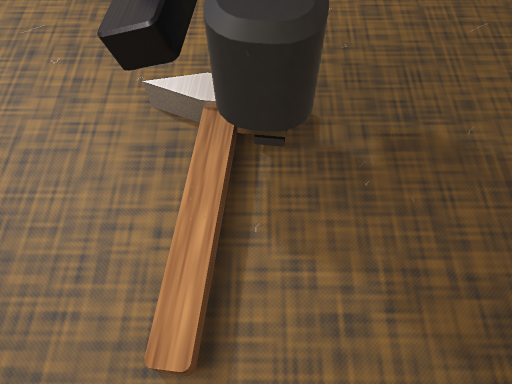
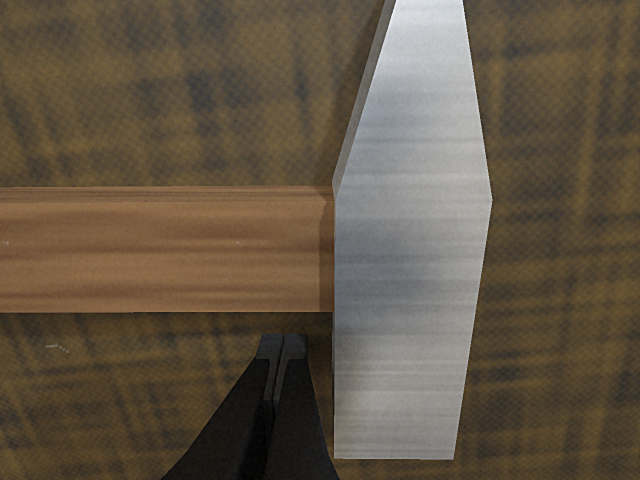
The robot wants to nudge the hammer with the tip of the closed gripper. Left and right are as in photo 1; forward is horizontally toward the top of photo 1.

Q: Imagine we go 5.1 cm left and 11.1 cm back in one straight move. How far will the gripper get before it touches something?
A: About 4.0 cm
